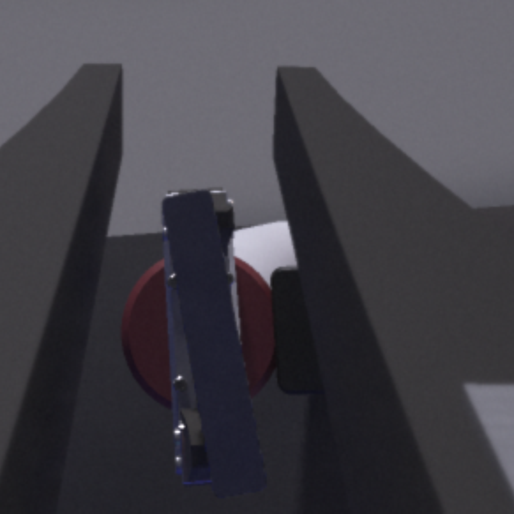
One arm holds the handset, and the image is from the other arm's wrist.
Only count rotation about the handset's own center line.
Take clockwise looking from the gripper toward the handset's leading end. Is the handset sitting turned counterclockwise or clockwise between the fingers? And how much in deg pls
7° clockwise
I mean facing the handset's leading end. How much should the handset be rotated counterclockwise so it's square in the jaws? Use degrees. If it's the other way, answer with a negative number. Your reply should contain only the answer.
-7
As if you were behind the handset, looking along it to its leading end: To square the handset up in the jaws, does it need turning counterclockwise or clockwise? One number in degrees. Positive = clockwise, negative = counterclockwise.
-7
